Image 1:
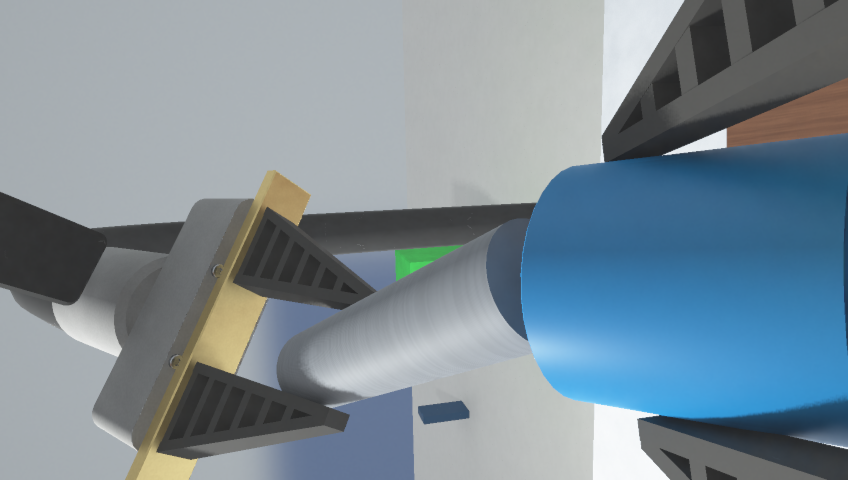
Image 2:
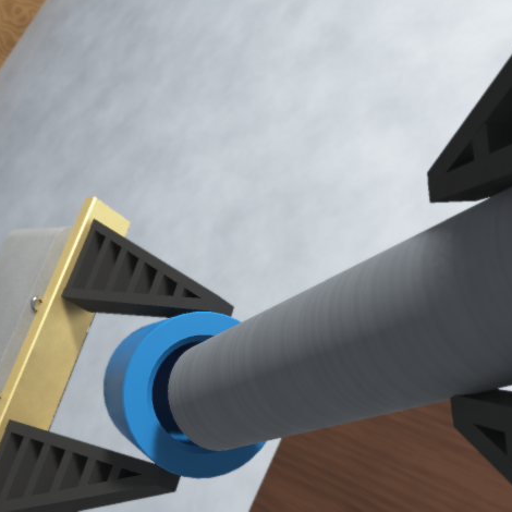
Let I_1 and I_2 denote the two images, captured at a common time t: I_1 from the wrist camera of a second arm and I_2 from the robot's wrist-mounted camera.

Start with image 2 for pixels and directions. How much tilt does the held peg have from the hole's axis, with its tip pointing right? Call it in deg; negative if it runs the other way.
-16
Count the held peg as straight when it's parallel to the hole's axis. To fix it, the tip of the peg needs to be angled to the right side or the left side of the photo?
It needs to be angled to the right side.
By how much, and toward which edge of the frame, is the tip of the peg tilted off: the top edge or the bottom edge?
13° toward the bottom edge
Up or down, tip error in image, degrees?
Down 13°
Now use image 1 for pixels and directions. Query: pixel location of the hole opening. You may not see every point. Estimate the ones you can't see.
(586,281)
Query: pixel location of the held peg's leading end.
(538,280)
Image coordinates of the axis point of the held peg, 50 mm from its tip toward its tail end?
(402,335)
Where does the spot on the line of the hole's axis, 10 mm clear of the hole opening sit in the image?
(539,280)
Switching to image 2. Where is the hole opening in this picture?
(204,393)
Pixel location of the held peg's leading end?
(215,395)
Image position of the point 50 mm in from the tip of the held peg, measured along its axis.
(353,345)
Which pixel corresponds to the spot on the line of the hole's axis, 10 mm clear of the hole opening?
(214,395)
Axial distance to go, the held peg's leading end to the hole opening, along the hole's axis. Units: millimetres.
10.3 mm
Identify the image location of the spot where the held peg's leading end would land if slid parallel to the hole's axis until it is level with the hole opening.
(205,393)
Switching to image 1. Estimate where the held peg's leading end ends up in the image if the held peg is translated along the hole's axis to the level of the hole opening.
(586,281)
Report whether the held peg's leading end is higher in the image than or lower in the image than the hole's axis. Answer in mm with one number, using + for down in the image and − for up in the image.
0.1
